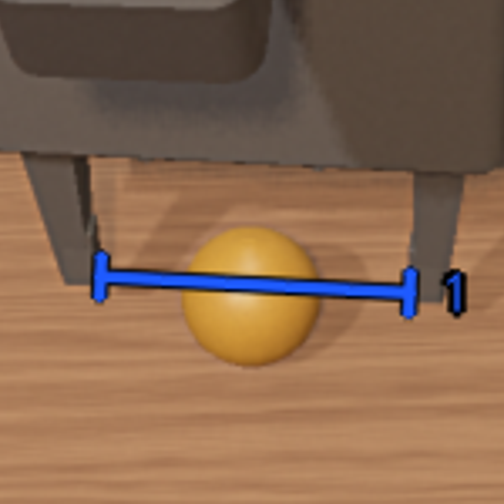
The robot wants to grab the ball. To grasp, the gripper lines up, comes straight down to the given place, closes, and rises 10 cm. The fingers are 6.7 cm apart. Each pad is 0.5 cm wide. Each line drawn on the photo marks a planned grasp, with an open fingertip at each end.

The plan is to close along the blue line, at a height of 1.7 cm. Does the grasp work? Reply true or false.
true
